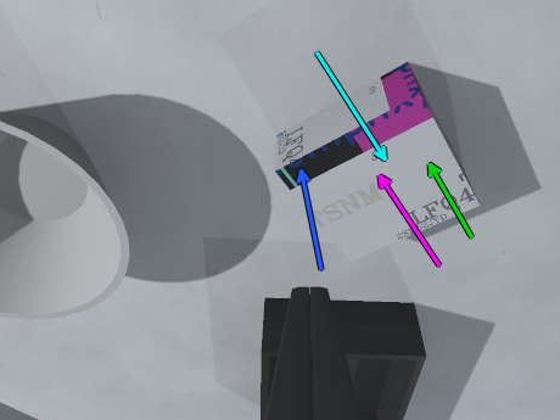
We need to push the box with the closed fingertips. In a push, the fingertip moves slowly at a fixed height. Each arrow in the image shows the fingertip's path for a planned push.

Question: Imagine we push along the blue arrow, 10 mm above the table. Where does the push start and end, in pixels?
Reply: From (321, 268) to (301, 171)

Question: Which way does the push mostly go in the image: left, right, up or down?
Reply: up

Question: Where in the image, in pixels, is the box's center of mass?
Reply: (376, 169)

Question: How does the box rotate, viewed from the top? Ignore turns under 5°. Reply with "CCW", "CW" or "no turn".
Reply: CW
